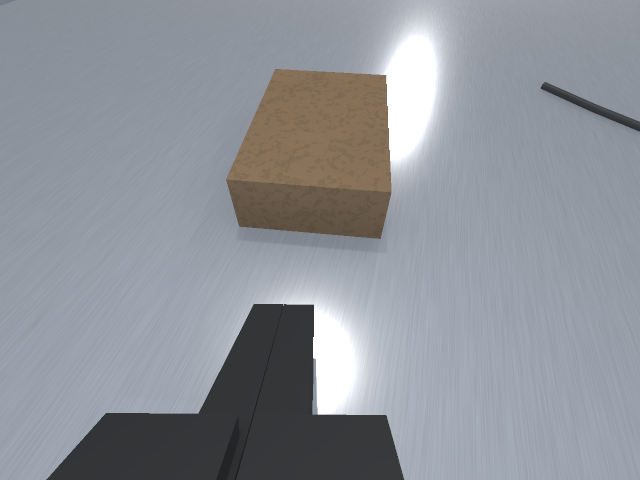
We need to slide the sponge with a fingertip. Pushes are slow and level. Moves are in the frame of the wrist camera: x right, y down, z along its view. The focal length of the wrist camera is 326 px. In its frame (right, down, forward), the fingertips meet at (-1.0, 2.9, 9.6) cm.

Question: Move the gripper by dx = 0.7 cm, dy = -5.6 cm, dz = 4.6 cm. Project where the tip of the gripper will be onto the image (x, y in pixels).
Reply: (313, 179)

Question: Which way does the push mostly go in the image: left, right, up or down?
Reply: up

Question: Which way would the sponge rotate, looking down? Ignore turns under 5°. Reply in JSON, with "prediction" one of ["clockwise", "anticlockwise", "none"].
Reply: {"prediction": "none"}
